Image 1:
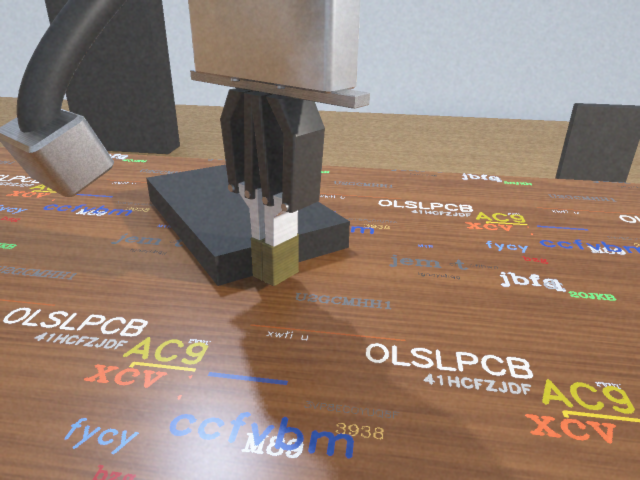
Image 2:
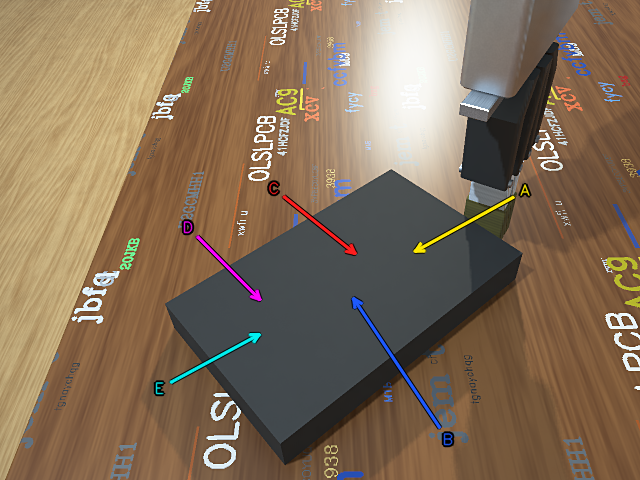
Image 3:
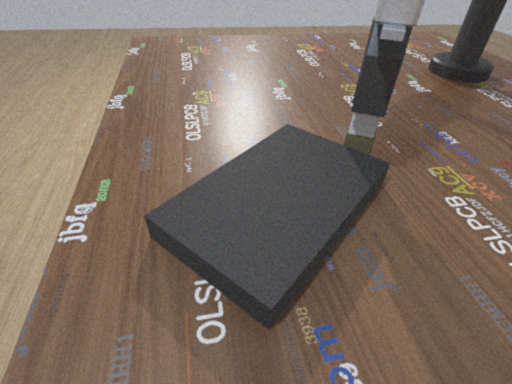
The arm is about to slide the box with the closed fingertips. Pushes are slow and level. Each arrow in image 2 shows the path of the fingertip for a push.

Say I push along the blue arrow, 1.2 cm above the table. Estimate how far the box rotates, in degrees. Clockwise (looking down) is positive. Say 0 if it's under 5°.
0
